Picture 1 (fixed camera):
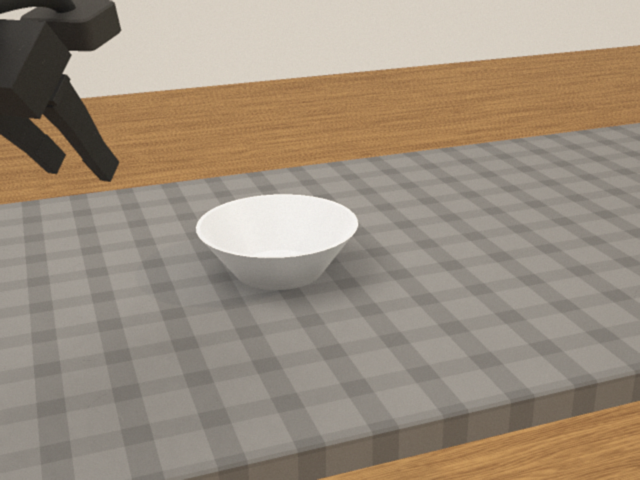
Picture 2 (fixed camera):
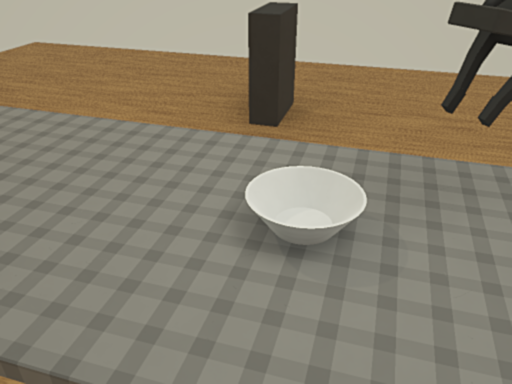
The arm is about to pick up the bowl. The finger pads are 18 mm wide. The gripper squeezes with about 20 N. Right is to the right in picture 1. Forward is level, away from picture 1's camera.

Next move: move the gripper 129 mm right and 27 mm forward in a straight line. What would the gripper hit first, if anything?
Nothing
